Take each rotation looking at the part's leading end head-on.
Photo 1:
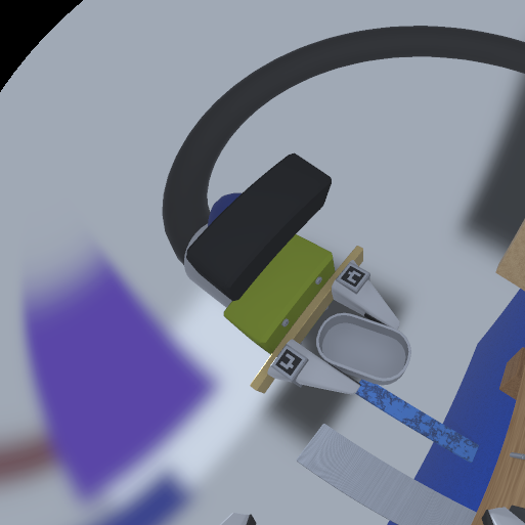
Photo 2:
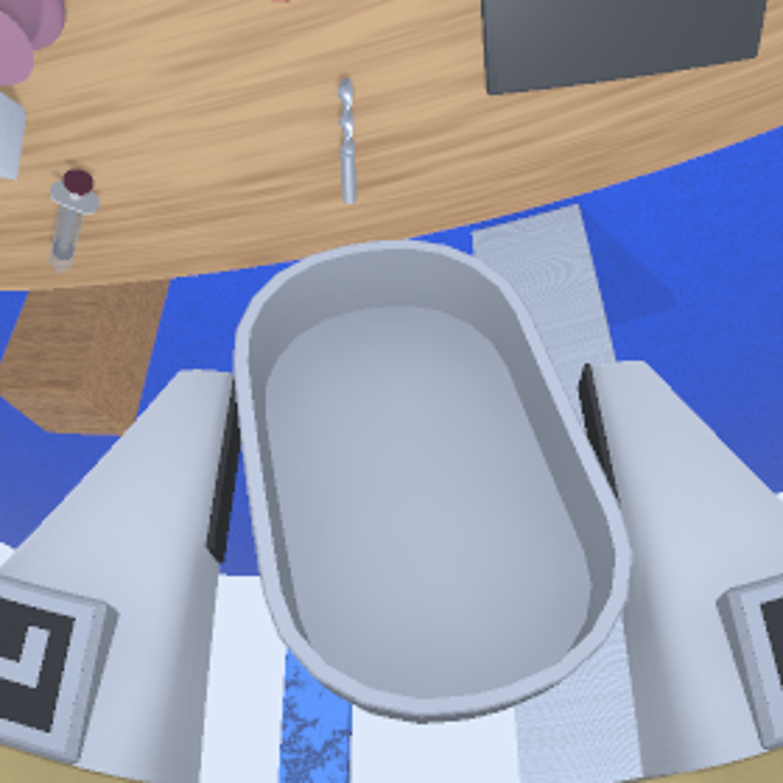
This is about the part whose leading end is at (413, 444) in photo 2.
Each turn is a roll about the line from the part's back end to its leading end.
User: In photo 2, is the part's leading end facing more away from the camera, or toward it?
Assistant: toward
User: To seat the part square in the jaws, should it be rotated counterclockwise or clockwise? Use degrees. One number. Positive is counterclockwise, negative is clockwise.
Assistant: -12.6
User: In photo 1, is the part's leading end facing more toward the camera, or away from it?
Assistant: toward
